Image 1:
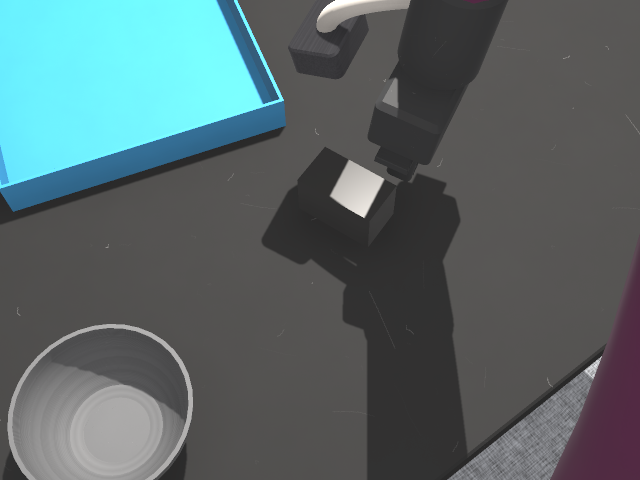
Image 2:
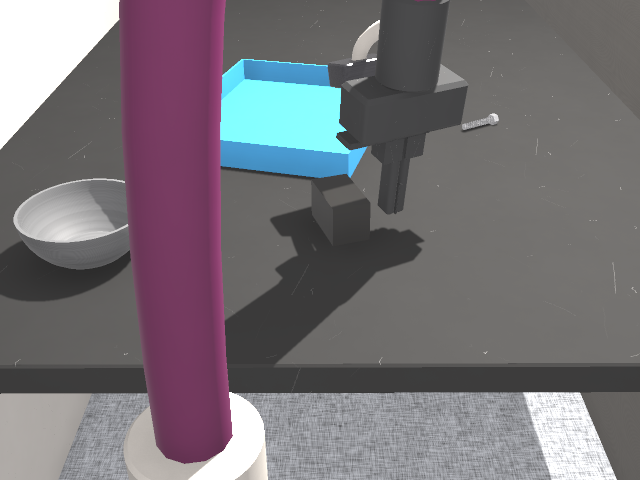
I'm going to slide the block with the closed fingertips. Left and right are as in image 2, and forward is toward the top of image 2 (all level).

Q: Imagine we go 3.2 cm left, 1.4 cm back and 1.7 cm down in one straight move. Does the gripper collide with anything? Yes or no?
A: Yes
